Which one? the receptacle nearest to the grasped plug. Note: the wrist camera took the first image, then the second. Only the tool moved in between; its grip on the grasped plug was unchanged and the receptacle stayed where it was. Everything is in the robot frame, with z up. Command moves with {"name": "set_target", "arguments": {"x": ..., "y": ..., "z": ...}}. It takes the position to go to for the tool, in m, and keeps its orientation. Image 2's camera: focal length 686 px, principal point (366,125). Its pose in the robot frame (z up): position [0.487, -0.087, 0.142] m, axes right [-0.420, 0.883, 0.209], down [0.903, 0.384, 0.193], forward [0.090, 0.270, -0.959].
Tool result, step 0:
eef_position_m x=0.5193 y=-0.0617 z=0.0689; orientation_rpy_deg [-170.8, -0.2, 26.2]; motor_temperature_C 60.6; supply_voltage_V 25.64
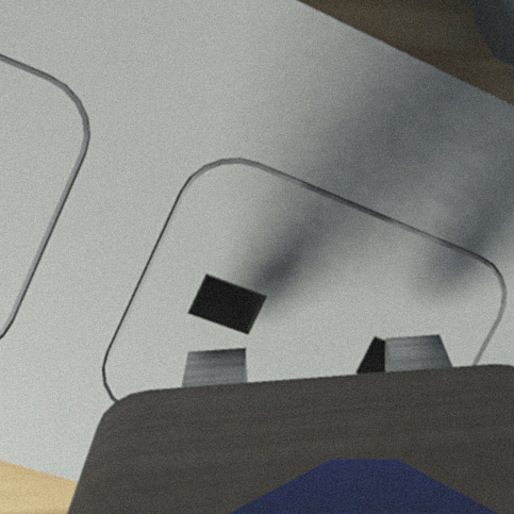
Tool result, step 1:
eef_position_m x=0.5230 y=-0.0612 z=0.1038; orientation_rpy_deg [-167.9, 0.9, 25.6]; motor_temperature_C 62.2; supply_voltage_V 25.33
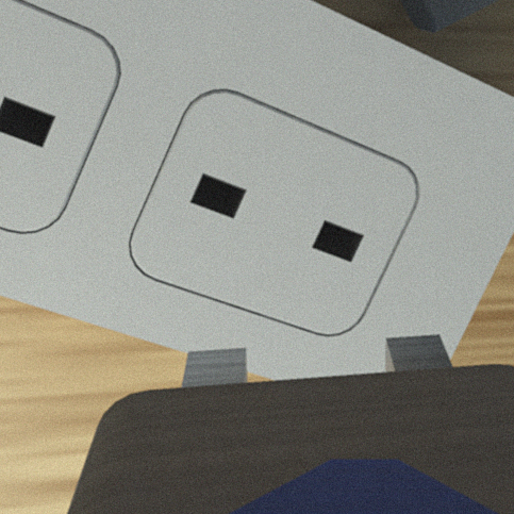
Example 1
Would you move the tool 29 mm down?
{"name": "set_target", "arguments": {"x": 0.5230, "y": -0.0612, "z": 0.0748}}
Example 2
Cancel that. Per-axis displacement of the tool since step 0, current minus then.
x=0.0037 y=0.0005 z=0.0349
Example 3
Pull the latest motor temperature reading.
62.2 C
